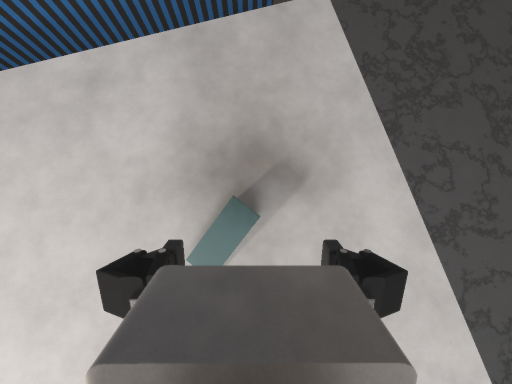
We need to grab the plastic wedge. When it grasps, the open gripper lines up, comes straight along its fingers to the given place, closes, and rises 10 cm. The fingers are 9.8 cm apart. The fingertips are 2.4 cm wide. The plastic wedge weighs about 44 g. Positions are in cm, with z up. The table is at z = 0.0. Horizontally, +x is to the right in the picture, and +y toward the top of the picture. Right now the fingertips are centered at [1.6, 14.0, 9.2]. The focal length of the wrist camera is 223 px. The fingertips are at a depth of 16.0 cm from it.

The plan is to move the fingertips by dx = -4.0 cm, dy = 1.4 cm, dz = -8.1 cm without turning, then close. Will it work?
Yes
